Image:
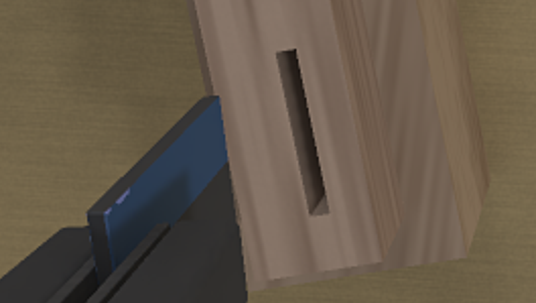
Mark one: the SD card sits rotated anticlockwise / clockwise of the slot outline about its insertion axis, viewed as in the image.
clockwise
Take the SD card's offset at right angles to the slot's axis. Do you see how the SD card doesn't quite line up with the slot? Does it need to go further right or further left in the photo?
It needs to go further right.
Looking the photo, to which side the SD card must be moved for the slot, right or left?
Right
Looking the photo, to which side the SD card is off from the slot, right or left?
Left
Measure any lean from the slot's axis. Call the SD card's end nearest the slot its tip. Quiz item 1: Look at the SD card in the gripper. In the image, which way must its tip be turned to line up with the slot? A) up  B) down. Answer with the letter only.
B
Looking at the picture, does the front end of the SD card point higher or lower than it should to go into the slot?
higher
